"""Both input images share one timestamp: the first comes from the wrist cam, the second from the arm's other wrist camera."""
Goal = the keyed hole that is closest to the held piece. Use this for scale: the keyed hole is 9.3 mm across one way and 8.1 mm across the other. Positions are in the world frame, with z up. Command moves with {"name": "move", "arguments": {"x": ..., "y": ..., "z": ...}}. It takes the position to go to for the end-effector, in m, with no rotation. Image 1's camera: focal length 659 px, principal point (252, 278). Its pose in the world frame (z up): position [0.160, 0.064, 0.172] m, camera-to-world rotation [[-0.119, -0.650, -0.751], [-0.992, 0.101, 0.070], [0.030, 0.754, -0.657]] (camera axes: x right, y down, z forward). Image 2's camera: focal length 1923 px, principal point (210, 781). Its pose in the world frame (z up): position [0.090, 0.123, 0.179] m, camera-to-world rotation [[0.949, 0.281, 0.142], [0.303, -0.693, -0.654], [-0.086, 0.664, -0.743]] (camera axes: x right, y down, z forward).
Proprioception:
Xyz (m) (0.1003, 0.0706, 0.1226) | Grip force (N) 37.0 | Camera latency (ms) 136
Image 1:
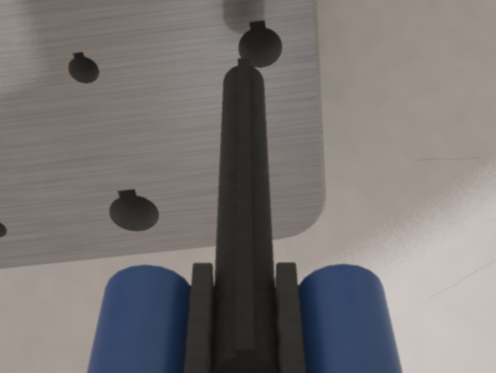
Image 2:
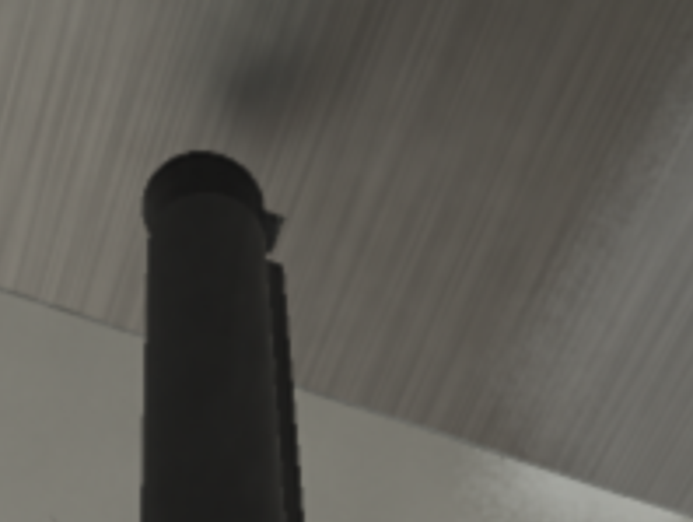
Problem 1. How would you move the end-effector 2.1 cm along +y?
{"name": "move", "arguments": {"x": 0.1003, "y": 0.0916, "z": 0.1226}}
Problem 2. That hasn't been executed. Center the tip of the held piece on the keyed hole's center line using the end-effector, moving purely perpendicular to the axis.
{"name": "move", "arguments": {"x": 0.1001, "y": 0.0673, "z": 0.1226}}
